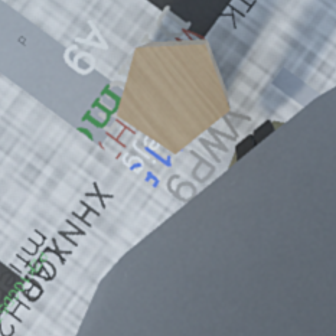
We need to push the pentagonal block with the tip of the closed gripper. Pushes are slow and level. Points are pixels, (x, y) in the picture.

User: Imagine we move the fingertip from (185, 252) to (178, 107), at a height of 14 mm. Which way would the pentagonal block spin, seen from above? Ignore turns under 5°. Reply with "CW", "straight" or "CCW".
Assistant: straight
